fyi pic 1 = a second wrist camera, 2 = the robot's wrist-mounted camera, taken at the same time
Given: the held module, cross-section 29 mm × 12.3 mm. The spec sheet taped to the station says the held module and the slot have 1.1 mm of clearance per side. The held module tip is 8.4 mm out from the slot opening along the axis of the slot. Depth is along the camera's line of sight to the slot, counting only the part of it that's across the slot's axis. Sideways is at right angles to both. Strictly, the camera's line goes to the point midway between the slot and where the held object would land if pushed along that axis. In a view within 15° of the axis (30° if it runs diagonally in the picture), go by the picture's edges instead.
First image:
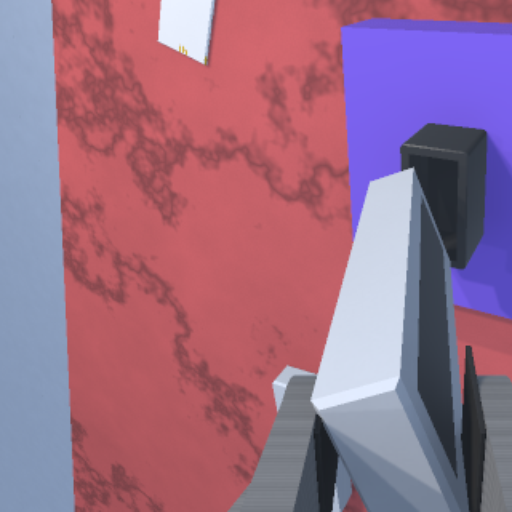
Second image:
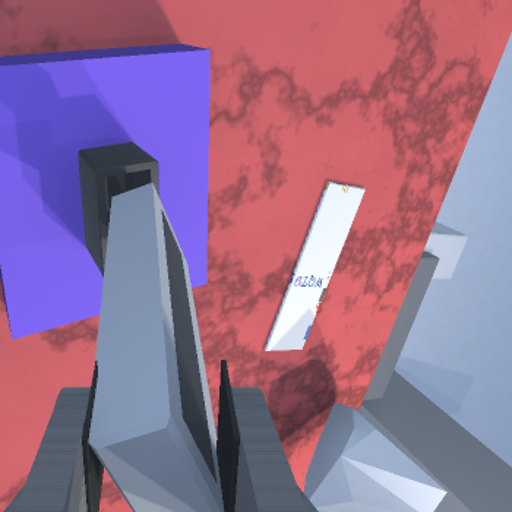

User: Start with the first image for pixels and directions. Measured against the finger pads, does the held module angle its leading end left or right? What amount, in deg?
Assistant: Right, 3°
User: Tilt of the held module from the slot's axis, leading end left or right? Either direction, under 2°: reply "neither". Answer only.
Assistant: Left
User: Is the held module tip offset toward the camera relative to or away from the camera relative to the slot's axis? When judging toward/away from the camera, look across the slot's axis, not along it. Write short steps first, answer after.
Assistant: The first image: leading end at (410, 220), slot at (432, 208)
The second image: leading end at (150, 229), slot at (130, 220)
Let g be the gap along the axis, d the offset away from the first image's camera, and s the offset to the right in the first image
s ≈ -2.6 mm
In the first image it looks 6.3 mm out along the axis: 0.56 g + 0.83 d + 0.01 s = 6.3
In the second image it looks 5.9 mm out along the axis: 0.54 g - 0.33 d - 0.77 s = 5.9
Solving: g = 8.4 mm, d = 1.9 mm
Final answer: Away
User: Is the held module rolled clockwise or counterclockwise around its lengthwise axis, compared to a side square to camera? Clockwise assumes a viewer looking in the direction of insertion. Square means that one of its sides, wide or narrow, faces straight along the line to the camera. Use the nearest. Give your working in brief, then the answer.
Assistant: Across its leading end, its midline runs from (393, 226) to (428, 214)
Square to the camera, that would run from (391, 219) to (429, 221)
So it's rolled about 24° counterclockwise
Final answer: Counterclockwise
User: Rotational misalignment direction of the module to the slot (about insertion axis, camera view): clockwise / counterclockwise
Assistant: counterclockwise
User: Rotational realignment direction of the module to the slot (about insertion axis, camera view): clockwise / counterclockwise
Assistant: clockwise
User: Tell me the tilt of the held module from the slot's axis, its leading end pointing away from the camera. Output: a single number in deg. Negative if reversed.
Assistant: +15
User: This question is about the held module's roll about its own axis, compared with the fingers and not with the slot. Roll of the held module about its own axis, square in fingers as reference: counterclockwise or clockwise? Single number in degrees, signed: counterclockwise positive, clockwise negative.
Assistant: +21
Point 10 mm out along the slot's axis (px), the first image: (419, 225)
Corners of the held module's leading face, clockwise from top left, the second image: (116, 197), (150, 184), (182, 260), (151, 270)
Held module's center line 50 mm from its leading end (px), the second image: (158, 363)
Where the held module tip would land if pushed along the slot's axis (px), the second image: (140, 217)
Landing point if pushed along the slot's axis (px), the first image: (422, 207)
